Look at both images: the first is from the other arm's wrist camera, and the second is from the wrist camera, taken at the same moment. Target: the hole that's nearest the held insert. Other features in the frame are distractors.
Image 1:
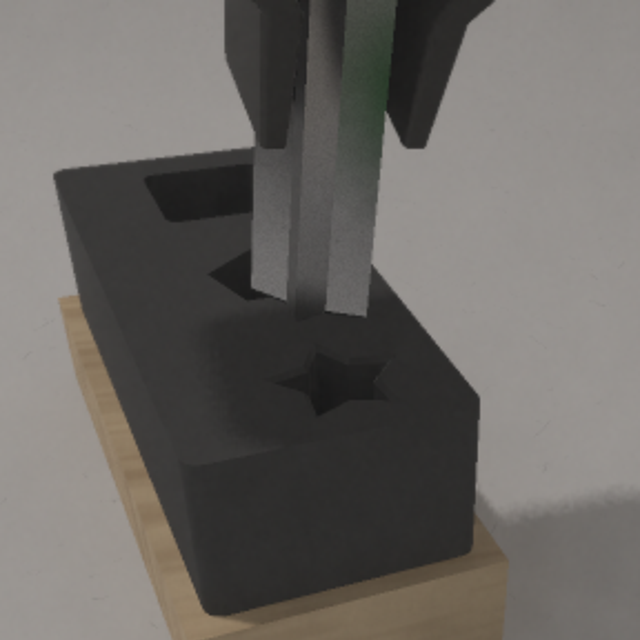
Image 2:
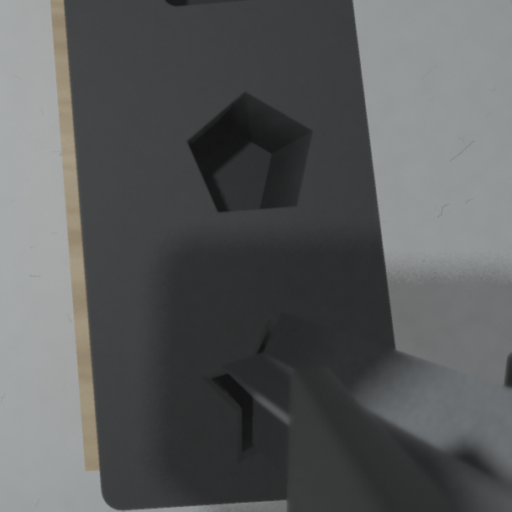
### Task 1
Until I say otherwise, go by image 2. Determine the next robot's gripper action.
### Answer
Swing the held insert's tail end 6 deg left, pivoting on its tip. Shift the held insert 2 mm right and 6 mm down in the image. Then slide it straight in.
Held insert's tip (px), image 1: (314, 299)
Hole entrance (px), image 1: (337, 378)
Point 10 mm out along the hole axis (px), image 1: (334, 329)
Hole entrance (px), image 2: (276, 396)
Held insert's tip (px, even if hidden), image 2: (284, 380)
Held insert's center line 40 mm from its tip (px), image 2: (446, 479)
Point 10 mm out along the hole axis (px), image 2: (293, 410)
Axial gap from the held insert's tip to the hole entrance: 13 mm
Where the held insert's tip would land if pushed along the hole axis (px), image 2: (263, 364)
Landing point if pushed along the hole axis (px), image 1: (318, 364)
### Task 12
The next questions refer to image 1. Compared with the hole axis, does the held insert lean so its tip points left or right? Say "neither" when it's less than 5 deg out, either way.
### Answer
Left
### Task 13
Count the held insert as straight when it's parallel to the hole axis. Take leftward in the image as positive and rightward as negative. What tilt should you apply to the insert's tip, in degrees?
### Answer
-6°
